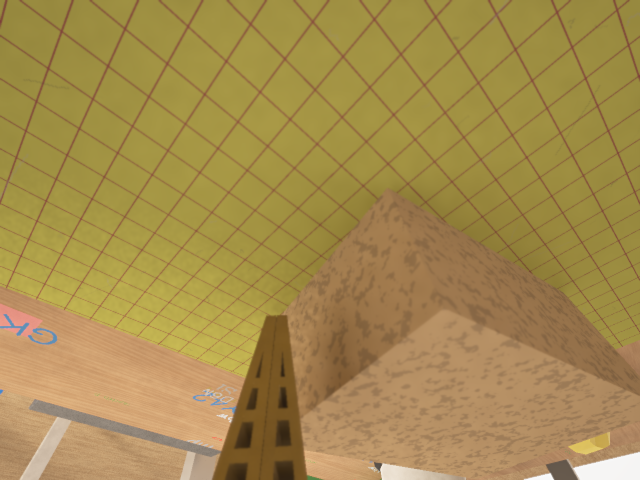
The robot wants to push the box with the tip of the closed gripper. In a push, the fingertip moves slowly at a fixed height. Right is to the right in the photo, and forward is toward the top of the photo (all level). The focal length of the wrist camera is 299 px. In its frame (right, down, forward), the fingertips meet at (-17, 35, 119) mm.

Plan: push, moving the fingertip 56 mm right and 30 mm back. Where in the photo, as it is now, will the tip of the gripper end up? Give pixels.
(403, 360)

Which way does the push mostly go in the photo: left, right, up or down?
right

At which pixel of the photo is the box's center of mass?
(438, 356)

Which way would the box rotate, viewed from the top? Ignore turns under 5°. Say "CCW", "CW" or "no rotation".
no rotation

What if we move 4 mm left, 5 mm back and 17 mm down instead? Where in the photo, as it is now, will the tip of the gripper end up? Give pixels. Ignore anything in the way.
(273, 302)

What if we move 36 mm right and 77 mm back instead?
(354, 407)

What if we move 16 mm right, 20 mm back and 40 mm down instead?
(315, 287)
